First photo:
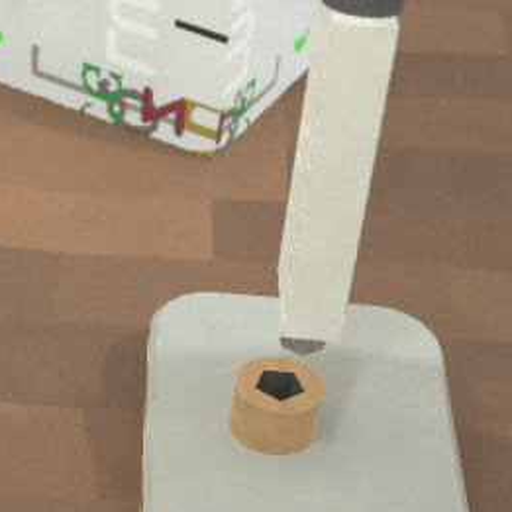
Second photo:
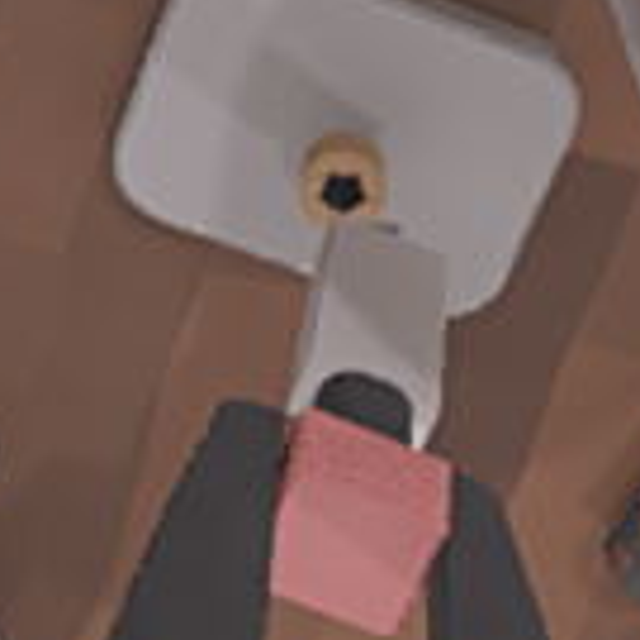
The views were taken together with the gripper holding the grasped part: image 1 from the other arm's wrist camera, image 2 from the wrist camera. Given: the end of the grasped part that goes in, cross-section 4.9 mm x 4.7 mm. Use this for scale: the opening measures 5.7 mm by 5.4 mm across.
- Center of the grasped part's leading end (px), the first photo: (301, 344)
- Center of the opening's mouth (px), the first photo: (279, 384)
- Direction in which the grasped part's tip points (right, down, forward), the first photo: [-0.10, 0.74, 0.67]
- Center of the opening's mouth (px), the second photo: (342, 192)
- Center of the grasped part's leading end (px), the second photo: (385, 237)
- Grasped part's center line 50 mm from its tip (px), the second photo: (353, 481)
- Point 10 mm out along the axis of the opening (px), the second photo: (340, 230)
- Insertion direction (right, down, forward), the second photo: [0.00, -0.35, 0.94]
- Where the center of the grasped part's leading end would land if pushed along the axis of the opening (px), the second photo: (385, 201)
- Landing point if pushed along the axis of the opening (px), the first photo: (288, 413)

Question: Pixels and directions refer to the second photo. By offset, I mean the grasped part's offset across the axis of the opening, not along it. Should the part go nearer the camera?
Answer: Yes

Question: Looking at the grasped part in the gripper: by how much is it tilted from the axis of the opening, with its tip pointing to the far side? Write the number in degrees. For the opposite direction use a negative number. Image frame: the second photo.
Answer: 1

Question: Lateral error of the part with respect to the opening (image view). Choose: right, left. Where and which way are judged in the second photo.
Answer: Right

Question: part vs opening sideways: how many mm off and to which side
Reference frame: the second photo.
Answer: 4.9 mm, right

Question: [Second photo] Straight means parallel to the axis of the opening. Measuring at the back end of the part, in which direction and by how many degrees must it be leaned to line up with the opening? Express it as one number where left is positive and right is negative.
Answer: -3°
